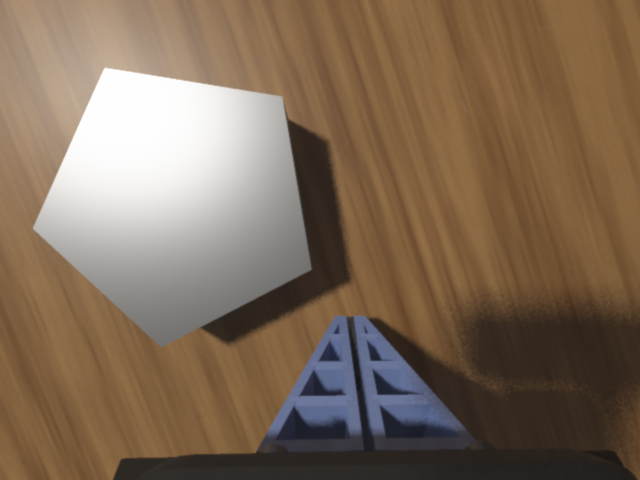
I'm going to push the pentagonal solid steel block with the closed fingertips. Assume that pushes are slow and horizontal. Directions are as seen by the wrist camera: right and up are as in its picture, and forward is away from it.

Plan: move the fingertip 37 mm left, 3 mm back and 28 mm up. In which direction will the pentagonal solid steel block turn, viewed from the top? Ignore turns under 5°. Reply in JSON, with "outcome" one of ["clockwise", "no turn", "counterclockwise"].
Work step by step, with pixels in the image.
The push goes from [349, 323] to [219, 227].
In the image, it goes mostly left.
The center of mass is at [193, 204].
The push's line passes through the center of mass.
Pushing left, through the center of mass, slides it with almost no turn.
Answer: {"outcome": "no turn"}

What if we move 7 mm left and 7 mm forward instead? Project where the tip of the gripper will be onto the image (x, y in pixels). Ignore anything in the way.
[325, 318]
